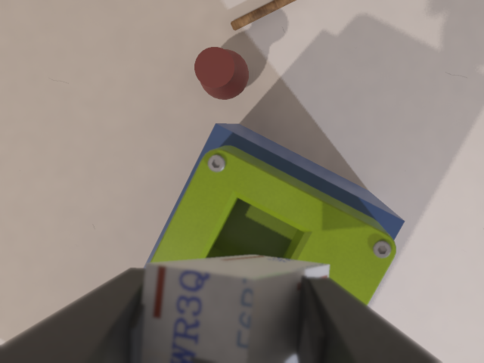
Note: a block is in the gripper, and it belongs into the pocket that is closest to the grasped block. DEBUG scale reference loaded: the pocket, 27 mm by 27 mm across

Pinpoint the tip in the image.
x=286, y=299
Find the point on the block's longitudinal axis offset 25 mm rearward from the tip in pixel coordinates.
x=253, y=311
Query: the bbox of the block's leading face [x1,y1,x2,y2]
[245, 254, 329, 347]
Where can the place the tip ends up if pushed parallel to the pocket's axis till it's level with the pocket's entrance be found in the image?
x=287, y=260
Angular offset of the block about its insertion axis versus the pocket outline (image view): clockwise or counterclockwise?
counterclockwise
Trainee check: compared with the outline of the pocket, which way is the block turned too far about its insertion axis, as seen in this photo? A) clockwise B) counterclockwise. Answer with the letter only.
B
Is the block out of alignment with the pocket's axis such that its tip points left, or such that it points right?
Right
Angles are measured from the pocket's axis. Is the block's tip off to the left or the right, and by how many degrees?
The right, 17°
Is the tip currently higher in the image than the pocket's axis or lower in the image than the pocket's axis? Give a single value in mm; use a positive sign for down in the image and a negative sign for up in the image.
+4
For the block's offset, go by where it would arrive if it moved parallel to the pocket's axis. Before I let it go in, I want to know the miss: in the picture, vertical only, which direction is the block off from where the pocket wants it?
Down
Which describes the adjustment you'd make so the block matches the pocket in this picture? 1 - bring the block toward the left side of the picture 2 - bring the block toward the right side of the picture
1
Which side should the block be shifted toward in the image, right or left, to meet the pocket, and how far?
Left, 12 mm
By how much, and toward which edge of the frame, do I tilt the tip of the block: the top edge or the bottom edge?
11° toward the top edge
